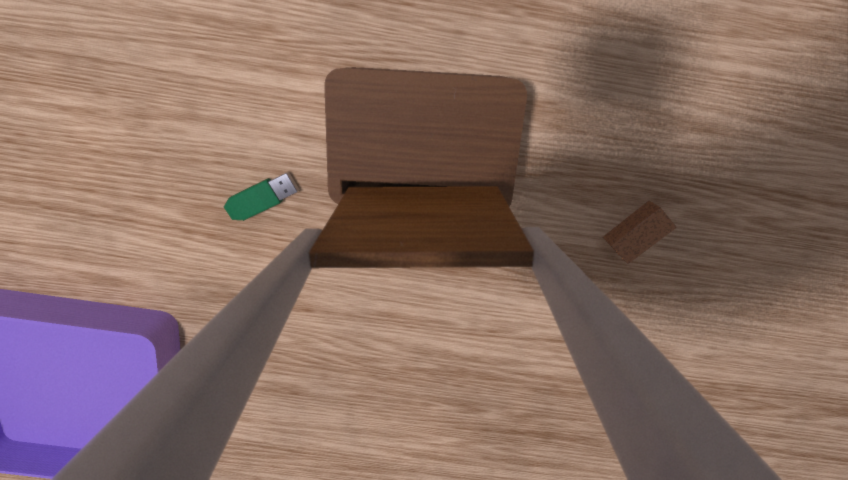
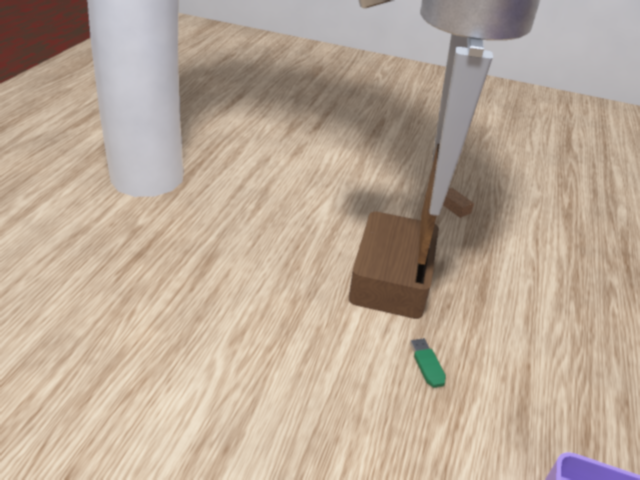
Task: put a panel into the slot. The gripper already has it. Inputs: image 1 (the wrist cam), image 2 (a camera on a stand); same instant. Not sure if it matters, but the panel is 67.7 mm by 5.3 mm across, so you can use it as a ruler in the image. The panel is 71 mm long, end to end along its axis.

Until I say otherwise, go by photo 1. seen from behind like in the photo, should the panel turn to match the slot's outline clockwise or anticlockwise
clockwise
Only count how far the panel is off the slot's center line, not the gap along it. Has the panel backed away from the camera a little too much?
No
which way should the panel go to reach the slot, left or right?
left
